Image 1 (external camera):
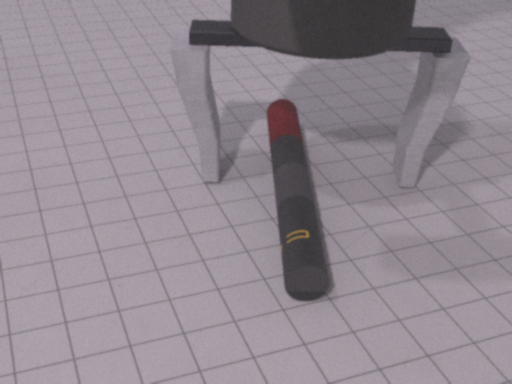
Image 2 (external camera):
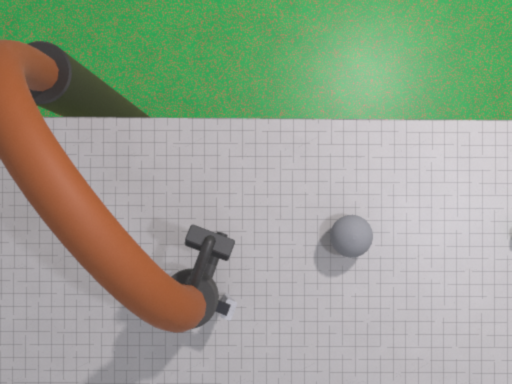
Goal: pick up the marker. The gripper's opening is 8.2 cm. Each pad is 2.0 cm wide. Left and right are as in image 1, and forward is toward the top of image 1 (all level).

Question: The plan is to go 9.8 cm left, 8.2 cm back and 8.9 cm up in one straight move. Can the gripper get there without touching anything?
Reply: Yes.
